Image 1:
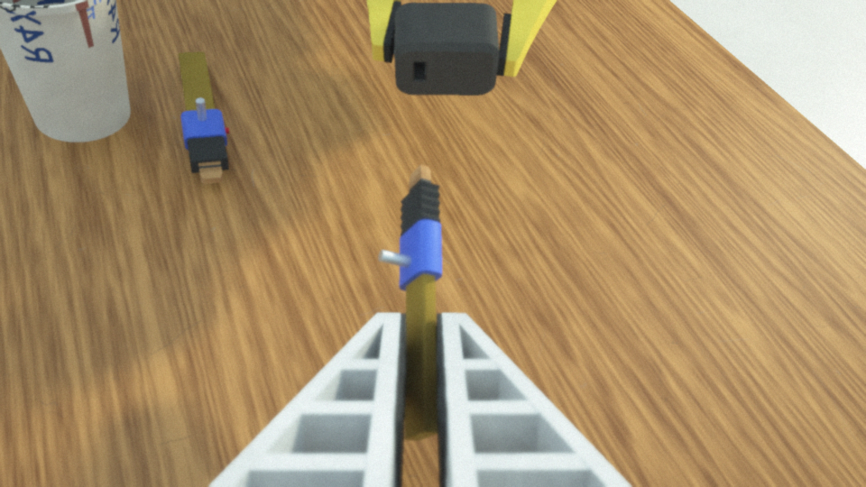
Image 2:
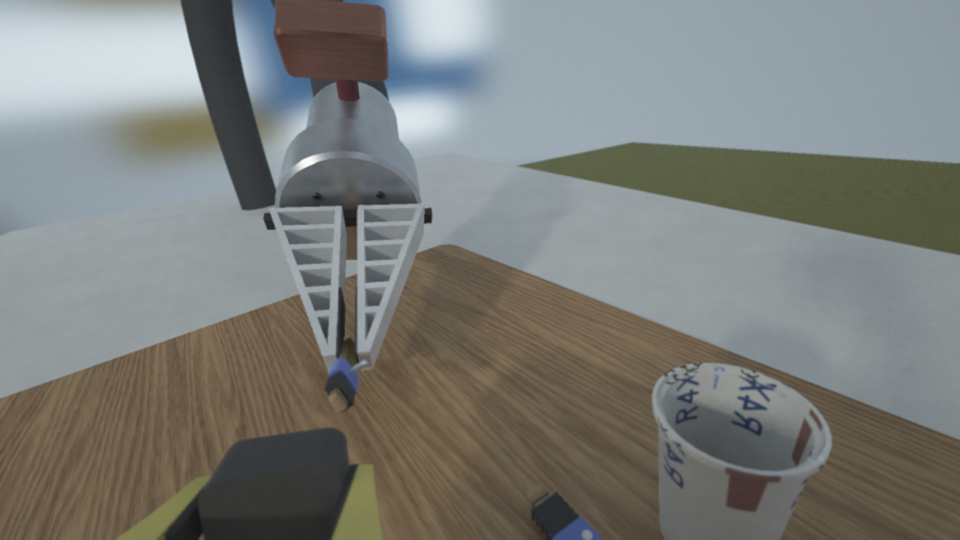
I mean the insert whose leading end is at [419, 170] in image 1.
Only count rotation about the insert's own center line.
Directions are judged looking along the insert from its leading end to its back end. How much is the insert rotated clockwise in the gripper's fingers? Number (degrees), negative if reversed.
-28.4
